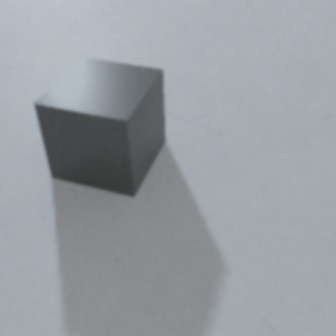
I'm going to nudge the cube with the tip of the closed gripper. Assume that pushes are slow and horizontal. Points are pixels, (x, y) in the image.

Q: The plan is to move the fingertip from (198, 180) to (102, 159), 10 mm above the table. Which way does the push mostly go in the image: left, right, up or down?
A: left

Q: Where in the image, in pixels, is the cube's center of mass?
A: (106, 124)

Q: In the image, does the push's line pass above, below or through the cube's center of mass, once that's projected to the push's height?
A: Below it

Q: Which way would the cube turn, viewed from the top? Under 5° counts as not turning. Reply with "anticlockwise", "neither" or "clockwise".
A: clockwise
